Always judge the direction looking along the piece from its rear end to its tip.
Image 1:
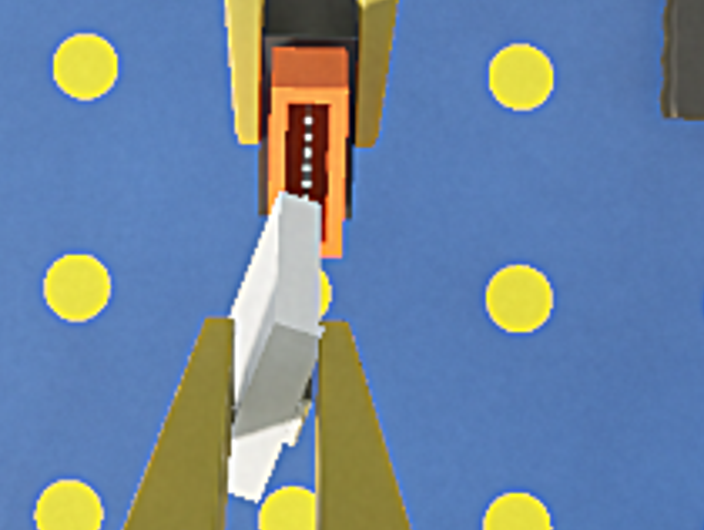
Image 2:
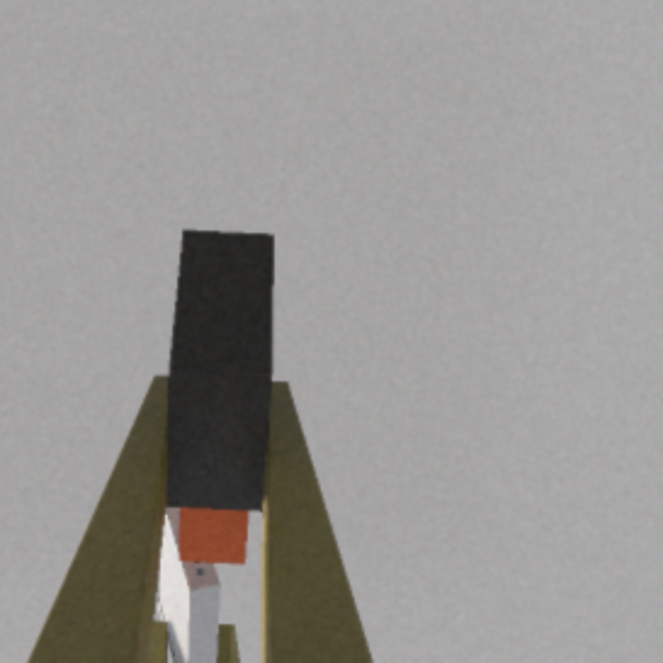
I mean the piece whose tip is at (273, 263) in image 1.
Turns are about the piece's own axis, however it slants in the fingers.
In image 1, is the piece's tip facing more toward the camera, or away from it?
away

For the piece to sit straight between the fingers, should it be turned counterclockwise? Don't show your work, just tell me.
yes

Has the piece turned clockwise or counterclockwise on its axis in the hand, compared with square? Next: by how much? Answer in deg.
clockwise, 18°
